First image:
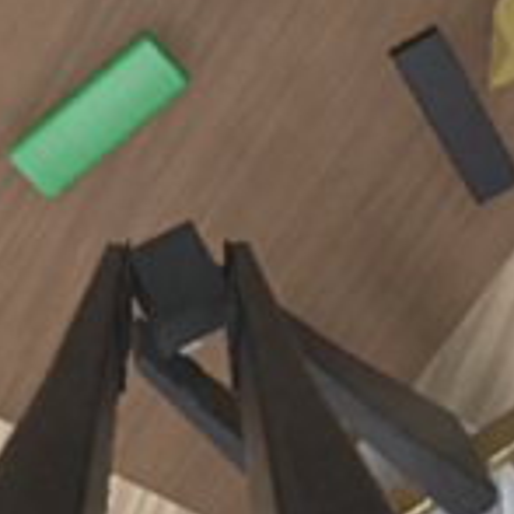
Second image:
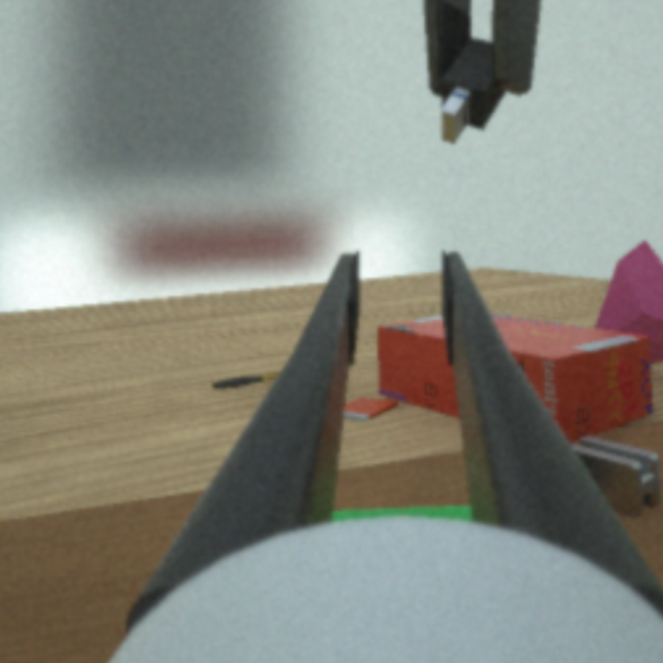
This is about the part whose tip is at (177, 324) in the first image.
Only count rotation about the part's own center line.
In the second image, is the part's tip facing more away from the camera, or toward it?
toward
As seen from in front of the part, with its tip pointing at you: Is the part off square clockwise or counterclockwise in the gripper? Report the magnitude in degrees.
27° clockwise
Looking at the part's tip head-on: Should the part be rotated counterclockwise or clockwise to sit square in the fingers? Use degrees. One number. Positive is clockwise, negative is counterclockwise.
-27
